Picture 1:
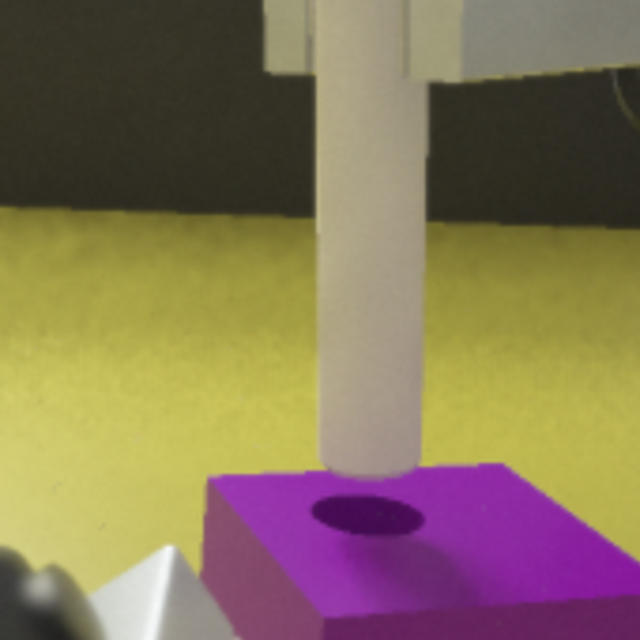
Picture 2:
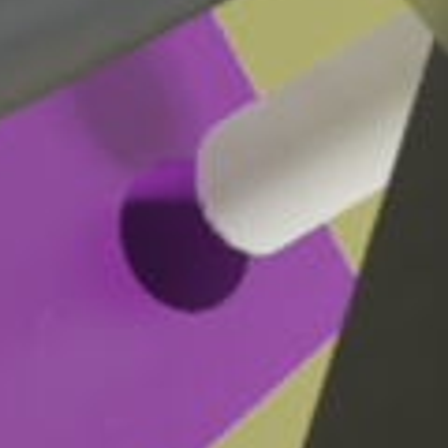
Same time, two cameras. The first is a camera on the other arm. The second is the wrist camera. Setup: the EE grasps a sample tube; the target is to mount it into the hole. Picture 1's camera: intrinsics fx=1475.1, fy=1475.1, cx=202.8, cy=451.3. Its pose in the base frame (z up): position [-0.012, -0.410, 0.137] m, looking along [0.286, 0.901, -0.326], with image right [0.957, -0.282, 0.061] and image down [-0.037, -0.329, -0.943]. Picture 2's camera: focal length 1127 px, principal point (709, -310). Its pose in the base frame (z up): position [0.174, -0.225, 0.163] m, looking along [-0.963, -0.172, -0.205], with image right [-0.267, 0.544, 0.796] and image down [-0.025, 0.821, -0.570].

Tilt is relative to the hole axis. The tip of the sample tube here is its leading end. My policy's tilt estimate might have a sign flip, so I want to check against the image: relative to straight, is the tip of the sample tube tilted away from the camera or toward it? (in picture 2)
The tip is tilted toward the camera.
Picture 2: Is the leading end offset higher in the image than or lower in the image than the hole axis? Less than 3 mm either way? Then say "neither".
neither
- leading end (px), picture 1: (369, 464)
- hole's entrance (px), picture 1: (367, 514)
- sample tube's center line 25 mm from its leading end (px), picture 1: (370, 290)
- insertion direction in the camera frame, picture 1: [-0.06, 0.94, 0.33]
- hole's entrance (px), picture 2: (188, 232)
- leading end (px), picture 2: (242, 188)
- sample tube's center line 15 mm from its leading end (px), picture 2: (354, 120)
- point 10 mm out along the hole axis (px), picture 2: (254, 187)
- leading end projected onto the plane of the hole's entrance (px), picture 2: (190, 224)
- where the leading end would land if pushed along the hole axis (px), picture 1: (364, 516)
